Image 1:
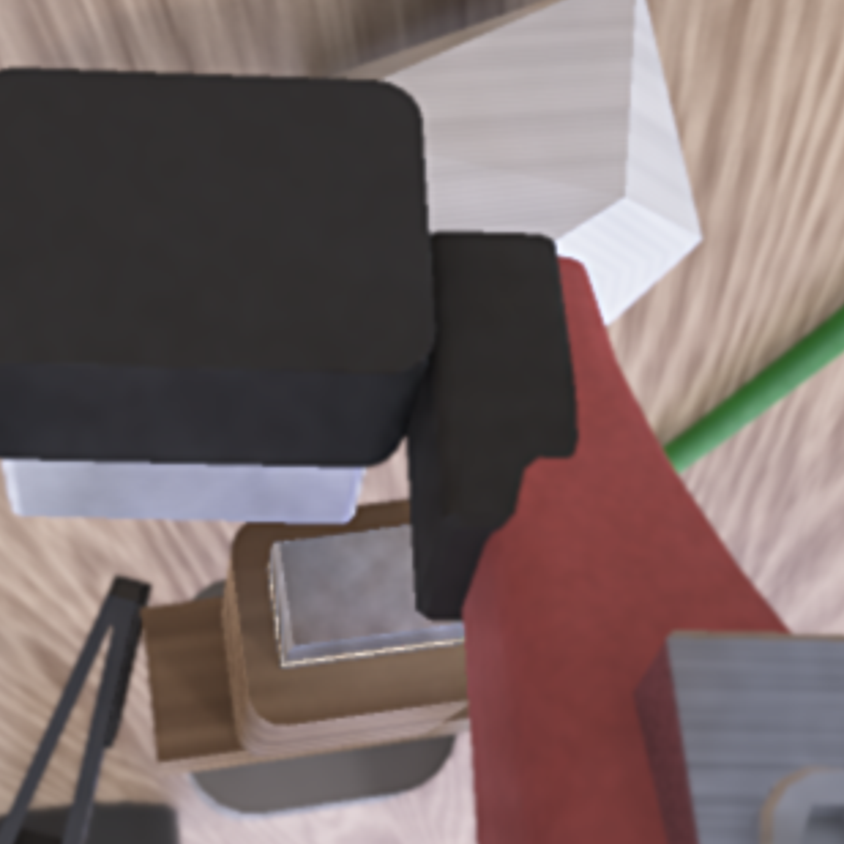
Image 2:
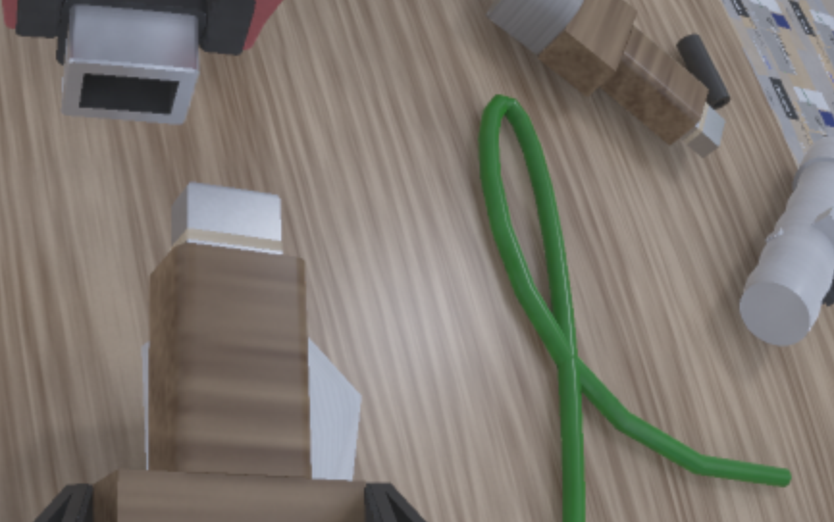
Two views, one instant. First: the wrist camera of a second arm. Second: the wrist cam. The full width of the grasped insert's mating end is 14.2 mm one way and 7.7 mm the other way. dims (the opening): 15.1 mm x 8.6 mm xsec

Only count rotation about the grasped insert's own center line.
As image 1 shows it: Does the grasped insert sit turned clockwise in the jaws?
no
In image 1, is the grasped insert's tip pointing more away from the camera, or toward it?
toward
